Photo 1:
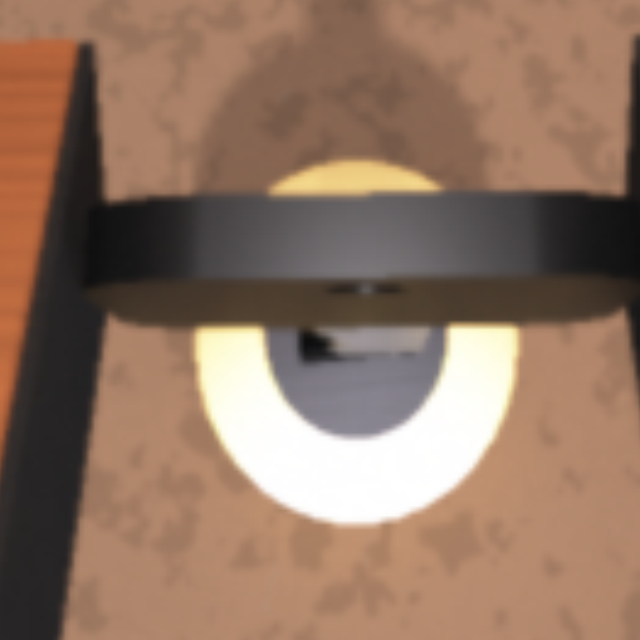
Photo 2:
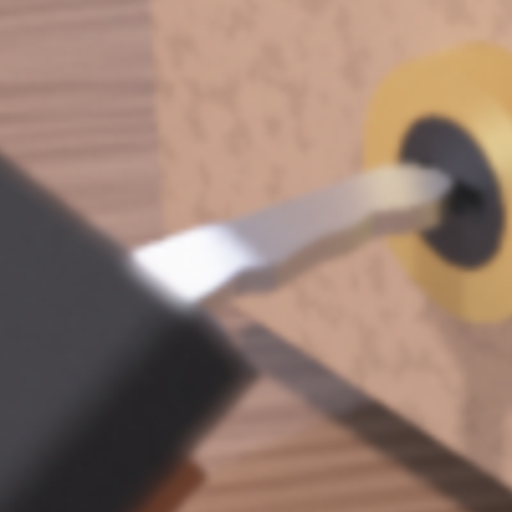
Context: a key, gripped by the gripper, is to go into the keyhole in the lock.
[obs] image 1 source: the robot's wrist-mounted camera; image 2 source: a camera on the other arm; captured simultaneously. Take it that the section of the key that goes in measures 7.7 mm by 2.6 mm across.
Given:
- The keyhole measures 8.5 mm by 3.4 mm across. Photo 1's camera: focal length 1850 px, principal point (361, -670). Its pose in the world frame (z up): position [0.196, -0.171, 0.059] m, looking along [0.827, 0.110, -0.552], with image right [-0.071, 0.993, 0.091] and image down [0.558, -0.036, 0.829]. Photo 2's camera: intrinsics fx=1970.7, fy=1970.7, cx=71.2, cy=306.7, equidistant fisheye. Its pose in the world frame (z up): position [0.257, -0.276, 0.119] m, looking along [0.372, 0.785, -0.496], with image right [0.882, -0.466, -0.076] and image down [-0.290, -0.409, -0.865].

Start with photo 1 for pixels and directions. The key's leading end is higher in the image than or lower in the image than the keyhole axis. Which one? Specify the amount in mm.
0 mm
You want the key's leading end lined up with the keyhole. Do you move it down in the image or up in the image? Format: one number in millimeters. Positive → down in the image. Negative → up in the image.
0
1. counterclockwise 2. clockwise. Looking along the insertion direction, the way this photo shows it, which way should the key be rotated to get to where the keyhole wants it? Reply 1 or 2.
1
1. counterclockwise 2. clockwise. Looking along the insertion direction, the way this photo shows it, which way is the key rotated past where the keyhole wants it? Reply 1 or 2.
2
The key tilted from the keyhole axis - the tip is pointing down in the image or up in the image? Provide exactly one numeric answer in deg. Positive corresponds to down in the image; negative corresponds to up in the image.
-1
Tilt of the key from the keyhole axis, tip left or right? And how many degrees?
0 deg
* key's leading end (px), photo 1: (366, 333)
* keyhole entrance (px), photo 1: (356, 332)
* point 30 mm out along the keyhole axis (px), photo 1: (353, 280)
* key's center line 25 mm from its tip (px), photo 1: (366, 300)
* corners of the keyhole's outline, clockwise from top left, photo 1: (296, 312), (411, 300), (416, 352), (299, 365)
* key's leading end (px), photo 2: (443, 188)
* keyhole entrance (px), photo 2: (450, 192)
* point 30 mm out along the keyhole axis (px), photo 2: (154, 307)
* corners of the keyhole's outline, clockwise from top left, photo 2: (417, 157), (485, 192), (484, 228), (417, 193)
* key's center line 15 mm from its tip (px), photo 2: (302, 239)
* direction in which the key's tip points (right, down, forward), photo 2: [0.84, -0.31, 0.44]
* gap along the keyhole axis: 0 mm
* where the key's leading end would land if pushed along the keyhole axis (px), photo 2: (444, 187)
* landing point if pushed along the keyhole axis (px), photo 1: (366, 334)
